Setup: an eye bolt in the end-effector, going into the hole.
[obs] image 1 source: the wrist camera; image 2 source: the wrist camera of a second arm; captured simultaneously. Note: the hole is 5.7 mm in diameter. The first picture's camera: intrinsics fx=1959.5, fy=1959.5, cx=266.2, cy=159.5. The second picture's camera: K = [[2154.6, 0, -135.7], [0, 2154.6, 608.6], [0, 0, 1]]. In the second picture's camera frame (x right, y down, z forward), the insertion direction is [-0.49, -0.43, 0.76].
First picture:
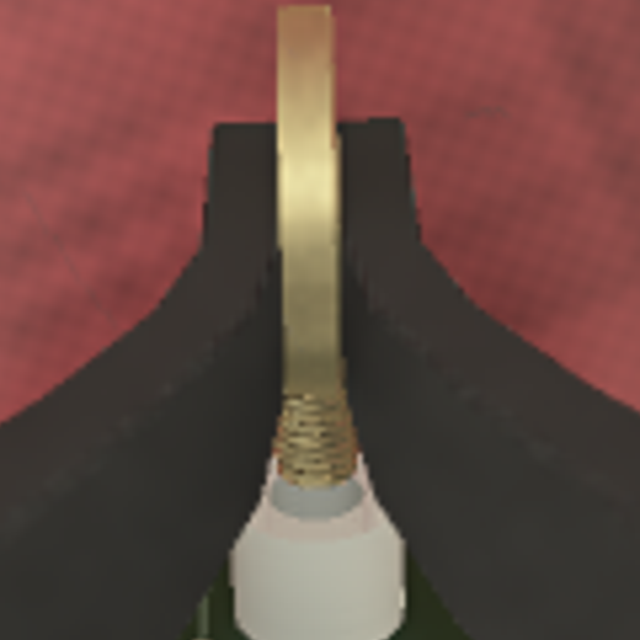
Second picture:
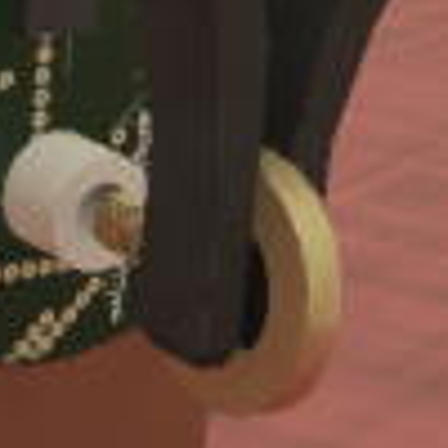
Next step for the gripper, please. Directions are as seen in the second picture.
It's lined up and straight, so push it straight in.
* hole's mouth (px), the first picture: (316, 493)
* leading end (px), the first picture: (317, 468)
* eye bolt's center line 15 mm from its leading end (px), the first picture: (310, 238)
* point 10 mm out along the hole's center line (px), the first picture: (312, 344)
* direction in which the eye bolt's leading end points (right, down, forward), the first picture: [0.03, 0.93, 0.38]
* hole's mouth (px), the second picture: (102, 214)
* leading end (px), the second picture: (113, 220)
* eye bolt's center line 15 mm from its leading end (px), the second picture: (219, 274)
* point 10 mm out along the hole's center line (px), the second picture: (171, 249)
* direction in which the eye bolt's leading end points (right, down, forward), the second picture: [-0.49, -0.43, 0.76]
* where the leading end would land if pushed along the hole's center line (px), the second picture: (101, 214)
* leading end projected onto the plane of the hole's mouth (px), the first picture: (317, 493)
